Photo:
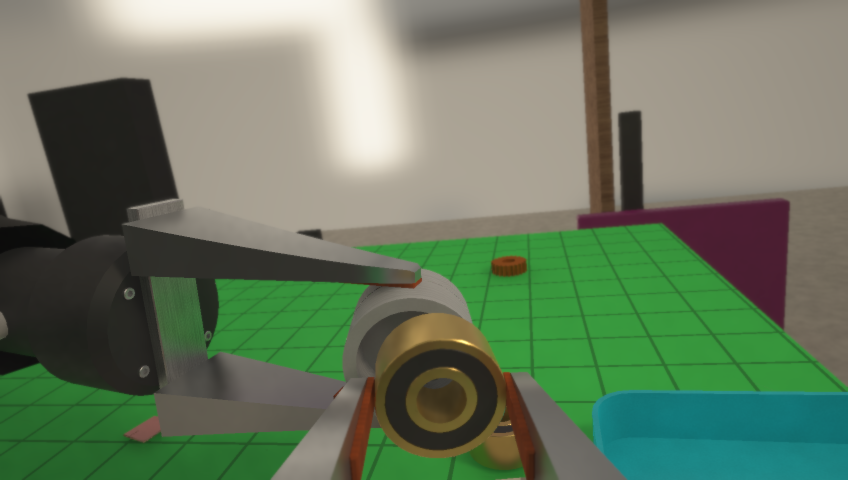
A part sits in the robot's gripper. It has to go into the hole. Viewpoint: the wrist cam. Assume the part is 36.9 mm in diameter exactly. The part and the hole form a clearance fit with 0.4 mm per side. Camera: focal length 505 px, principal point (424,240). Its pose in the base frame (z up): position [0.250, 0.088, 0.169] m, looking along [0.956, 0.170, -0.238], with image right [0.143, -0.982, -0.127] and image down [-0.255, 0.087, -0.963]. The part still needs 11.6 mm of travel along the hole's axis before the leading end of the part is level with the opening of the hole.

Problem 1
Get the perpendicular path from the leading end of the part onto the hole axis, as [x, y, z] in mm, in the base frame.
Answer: [-1.3, 7.4, -3.4]

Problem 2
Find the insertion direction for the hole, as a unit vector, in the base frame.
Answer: [0.99, 0.17, 0.00]

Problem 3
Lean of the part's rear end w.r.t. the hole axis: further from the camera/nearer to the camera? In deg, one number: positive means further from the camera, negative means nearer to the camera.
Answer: 0

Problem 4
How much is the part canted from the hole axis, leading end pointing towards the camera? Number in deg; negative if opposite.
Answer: 0

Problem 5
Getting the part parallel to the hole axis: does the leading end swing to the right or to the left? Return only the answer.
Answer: right

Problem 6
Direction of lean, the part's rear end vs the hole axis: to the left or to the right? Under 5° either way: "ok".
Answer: ok

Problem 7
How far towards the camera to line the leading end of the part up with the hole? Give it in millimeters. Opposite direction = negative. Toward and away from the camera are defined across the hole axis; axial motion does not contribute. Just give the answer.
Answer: -4

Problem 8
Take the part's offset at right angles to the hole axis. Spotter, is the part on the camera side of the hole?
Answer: Yes

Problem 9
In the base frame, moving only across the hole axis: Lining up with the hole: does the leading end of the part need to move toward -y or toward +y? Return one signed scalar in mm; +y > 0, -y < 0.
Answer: +7

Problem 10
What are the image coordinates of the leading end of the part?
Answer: (434,368)

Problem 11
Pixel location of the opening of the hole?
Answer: (412,363)

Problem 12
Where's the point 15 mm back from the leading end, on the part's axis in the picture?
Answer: (440,394)

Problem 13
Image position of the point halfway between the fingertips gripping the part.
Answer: (439,385)

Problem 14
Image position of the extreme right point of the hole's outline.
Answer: (468,360)

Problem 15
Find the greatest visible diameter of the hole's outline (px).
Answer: 112 px

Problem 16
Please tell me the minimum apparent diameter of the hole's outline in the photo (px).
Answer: 102 px

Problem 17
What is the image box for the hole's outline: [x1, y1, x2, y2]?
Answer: [356, 311, 467, 413]

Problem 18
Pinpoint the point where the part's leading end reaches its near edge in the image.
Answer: (432,313)

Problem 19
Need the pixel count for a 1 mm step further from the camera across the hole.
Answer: 2.7

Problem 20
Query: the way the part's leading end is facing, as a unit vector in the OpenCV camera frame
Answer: [-0.08, -0.24, 0.97]

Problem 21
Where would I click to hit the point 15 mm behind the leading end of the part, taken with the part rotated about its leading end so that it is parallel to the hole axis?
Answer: (437,394)

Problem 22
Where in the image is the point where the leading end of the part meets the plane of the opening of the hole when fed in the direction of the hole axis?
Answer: (433,351)

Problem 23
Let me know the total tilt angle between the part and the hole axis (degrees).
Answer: 3°
